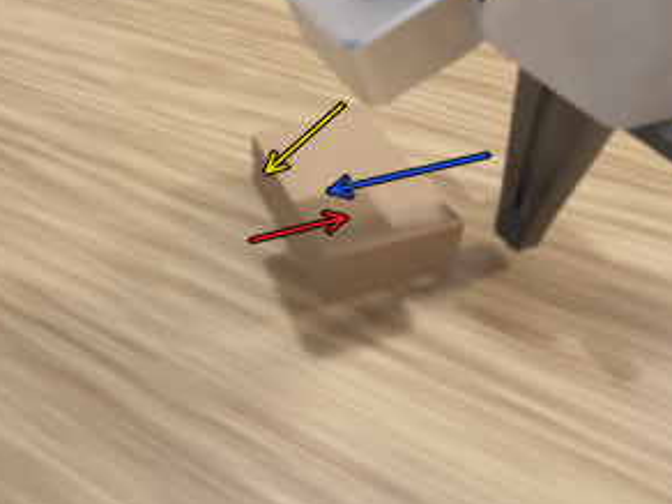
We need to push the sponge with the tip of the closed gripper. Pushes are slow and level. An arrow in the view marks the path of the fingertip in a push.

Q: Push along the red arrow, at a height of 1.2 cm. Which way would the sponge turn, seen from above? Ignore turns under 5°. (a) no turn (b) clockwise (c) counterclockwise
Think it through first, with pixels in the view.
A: The push goes from (251, 240) to (344, 217).
In the view, it goes mostly right.
The center of mass is at (346, 196).
The push's line passes below the center of mass.
Pushing right, below the center of mass, turns it counterclockwise.
Answer: c
